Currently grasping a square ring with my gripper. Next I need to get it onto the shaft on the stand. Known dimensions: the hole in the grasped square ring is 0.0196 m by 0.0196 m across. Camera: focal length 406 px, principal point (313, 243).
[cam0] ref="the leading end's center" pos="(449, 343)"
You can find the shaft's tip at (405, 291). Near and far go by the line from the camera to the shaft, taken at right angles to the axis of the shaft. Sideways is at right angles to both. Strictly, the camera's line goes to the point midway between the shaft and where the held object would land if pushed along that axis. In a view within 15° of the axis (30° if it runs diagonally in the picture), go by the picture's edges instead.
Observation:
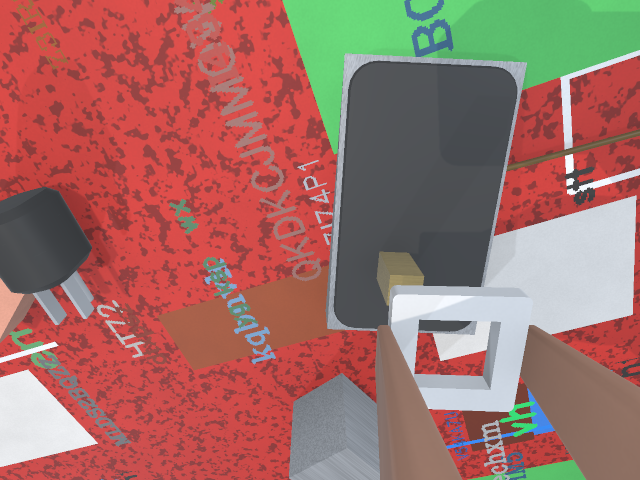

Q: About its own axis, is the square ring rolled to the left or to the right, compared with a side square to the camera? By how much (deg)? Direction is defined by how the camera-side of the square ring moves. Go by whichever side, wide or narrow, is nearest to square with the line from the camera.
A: Right, 28°
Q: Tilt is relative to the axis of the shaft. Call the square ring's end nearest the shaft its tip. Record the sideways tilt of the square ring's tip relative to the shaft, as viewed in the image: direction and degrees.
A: Right, 3°
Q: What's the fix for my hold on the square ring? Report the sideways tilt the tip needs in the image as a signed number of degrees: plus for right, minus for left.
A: -3°
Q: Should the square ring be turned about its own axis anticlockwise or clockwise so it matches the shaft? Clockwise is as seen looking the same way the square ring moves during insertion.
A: Clockwise
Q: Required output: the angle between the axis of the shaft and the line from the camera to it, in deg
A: 28°
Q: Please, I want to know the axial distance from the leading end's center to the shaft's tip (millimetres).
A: 31.4 mm
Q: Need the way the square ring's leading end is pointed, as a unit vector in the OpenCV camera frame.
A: [0.05, -0.31, 0.95]
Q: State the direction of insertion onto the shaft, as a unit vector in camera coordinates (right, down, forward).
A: [0.00, -0.31, 0.95]
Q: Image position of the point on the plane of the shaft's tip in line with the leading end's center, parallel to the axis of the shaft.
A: (419, 292)
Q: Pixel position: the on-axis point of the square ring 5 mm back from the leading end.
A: (454, 354)
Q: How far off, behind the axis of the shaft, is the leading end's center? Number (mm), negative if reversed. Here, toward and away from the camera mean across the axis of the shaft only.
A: 2.9
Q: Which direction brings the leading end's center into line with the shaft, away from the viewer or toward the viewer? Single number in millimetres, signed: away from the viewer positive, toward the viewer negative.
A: -2.9
